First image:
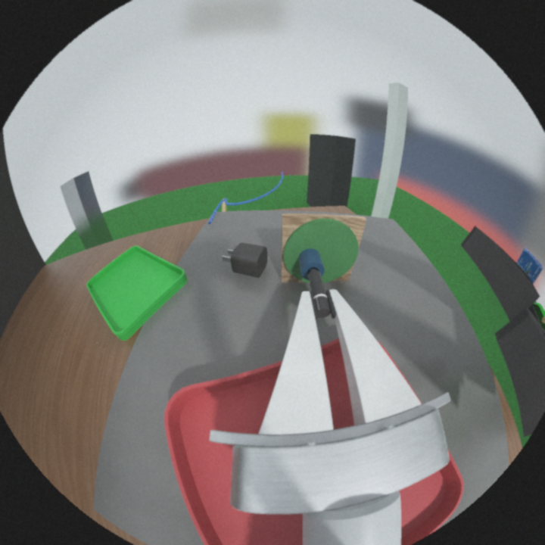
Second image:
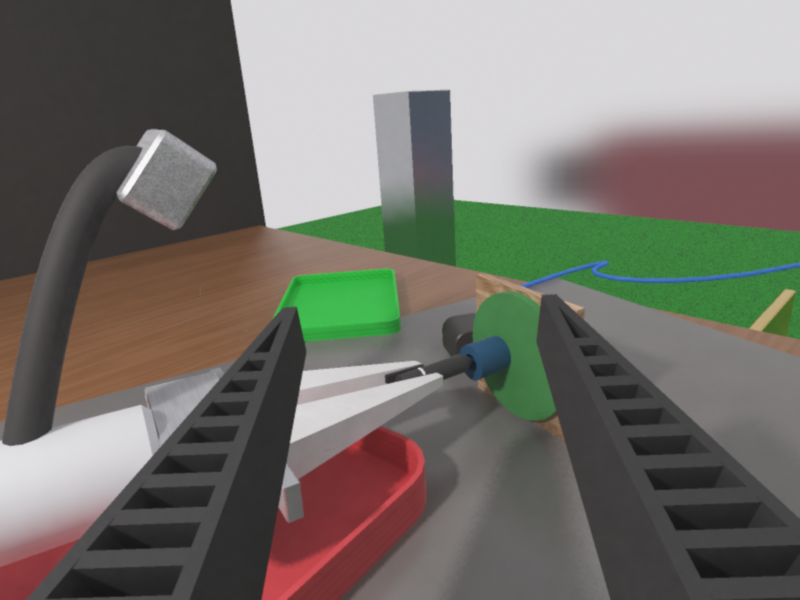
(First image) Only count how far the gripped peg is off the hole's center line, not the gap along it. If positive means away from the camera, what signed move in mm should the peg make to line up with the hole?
+1.8 mm
